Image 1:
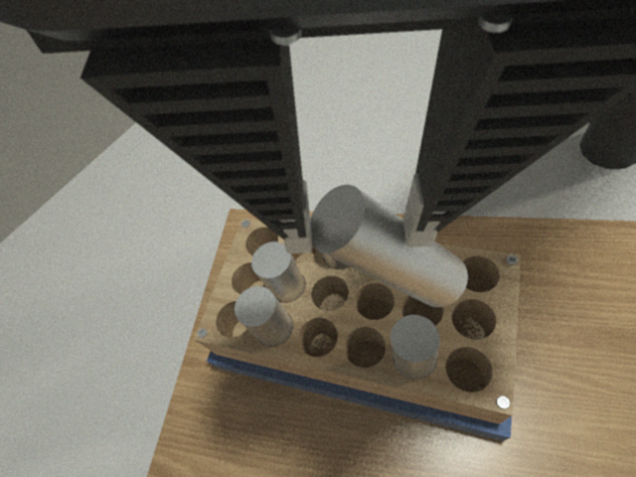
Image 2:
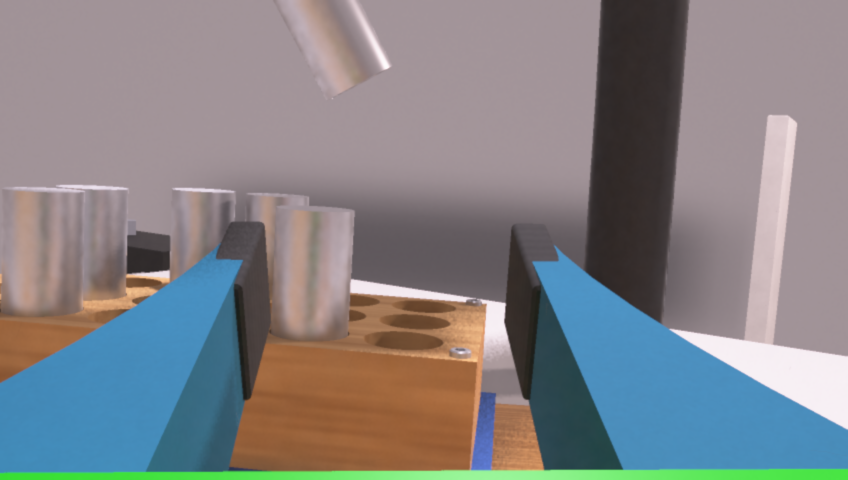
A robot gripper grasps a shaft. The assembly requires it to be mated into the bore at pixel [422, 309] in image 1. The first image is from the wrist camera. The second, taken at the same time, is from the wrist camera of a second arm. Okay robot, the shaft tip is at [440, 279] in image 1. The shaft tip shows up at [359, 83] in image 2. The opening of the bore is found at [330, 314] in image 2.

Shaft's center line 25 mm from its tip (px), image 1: [411, 262]
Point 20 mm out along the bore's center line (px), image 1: [422, 298]
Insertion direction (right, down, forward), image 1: [0.20, 0.49, 0.85]
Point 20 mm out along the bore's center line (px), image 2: [333, 261]
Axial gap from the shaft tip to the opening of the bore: 8.47 cm
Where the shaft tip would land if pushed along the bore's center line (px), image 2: [346, 324]
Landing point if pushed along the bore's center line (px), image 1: [433, 334]

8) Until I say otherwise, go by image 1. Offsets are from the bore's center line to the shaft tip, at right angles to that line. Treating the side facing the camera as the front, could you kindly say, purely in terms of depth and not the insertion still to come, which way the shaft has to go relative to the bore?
Toward the back

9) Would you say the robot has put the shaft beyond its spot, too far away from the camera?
No

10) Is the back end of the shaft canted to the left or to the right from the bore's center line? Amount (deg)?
Left, 30.5°

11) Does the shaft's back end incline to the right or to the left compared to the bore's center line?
Left

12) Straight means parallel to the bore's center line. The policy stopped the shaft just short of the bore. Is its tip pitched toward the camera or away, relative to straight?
Its tip is pitched away from the camera.

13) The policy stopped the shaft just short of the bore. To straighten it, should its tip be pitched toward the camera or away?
Its tip should be pitched toward the camera.
